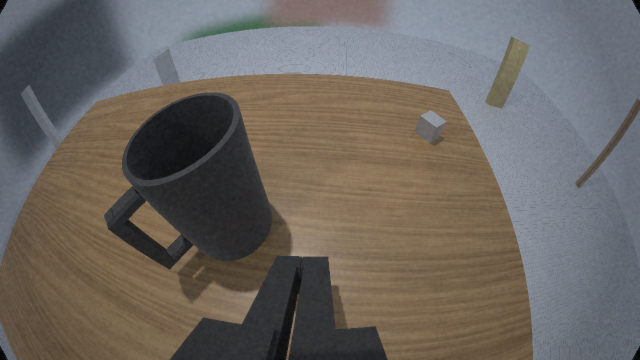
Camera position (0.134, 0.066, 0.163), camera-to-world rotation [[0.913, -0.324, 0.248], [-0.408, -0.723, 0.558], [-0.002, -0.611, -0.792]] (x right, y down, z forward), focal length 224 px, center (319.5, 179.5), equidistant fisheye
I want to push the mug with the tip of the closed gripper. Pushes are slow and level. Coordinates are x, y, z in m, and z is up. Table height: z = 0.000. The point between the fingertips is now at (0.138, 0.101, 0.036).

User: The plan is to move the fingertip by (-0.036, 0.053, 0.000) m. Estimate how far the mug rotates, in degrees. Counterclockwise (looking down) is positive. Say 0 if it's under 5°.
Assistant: 0
